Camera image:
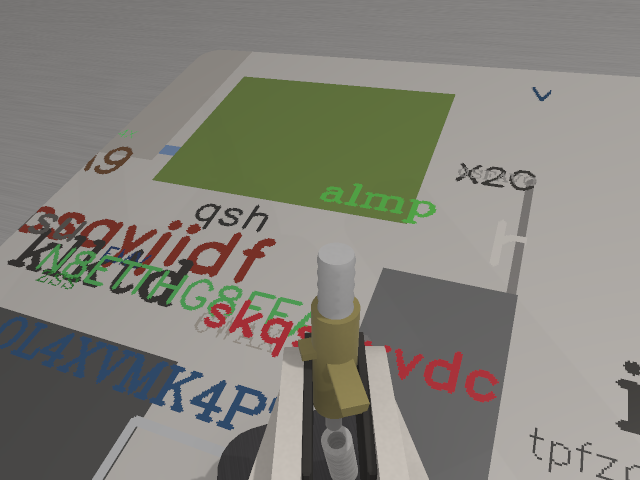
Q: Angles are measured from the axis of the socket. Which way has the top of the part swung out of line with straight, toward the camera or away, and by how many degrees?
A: Away from the camera, 8°
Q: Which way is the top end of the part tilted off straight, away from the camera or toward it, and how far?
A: Away from the camera, 8 degrees
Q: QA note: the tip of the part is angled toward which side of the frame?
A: Left
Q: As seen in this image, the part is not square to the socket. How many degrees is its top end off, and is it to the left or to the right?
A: 8 degrees, to the right
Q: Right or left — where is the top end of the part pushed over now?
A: It is pushed over to the right.
